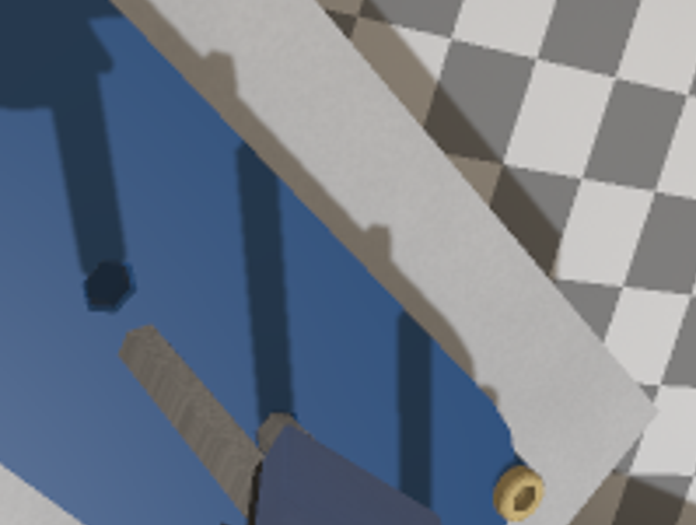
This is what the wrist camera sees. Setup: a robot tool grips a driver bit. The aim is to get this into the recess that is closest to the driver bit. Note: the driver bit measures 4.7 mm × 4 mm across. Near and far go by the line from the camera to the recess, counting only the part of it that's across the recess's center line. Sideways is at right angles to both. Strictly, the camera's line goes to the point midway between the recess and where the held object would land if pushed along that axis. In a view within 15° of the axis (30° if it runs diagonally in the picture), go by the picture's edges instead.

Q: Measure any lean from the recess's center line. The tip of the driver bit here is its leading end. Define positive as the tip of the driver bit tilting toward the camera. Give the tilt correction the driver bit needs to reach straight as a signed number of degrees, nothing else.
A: -2
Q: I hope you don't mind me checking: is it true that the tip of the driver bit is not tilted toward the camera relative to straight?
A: No
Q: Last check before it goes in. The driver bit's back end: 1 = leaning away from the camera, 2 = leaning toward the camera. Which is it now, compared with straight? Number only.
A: 1
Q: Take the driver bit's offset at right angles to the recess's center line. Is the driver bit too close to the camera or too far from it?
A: Too far
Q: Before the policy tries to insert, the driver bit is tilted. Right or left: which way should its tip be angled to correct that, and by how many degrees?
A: Left, 2 degrees
